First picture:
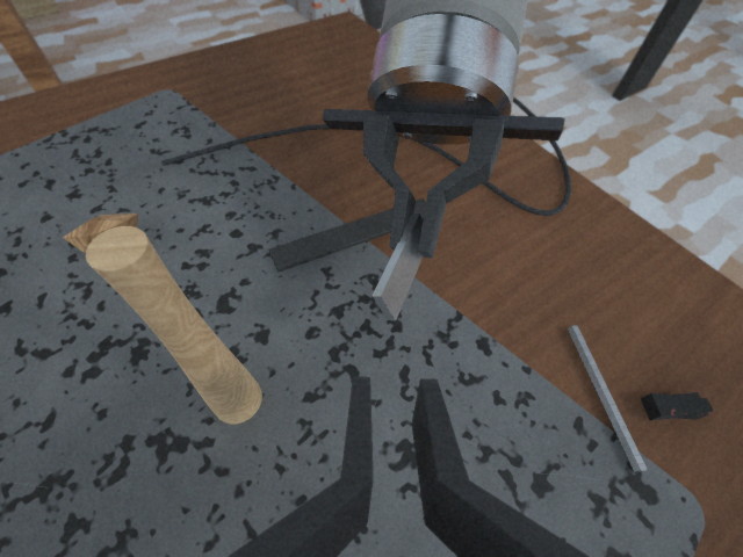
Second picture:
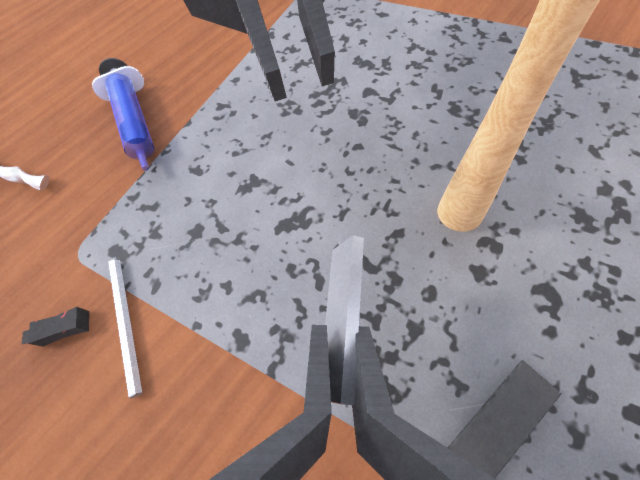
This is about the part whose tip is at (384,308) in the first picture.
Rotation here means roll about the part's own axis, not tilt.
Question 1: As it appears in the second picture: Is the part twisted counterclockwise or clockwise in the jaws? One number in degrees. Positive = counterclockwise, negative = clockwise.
-19
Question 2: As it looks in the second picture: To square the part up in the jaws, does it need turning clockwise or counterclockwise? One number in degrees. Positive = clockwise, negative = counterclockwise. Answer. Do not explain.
-19
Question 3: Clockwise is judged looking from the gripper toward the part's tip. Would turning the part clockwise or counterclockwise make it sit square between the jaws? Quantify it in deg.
counterclockwise, 19°
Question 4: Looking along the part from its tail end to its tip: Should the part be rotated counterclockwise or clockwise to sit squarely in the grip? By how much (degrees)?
counterclockwise, 19°
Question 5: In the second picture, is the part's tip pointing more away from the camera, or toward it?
away
